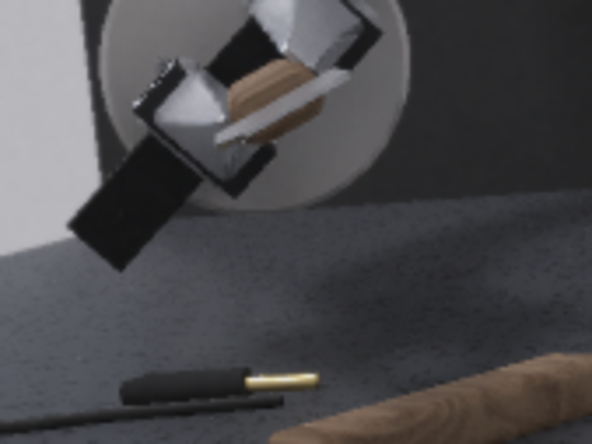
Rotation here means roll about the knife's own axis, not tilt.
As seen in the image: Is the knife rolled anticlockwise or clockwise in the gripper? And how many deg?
18.9° clockwise
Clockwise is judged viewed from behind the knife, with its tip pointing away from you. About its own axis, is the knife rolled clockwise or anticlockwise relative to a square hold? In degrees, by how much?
18.9° anticlockwise
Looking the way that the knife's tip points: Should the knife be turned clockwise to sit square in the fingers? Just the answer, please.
yes
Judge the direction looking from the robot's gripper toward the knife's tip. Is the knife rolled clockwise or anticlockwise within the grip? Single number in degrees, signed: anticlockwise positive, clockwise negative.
18.9
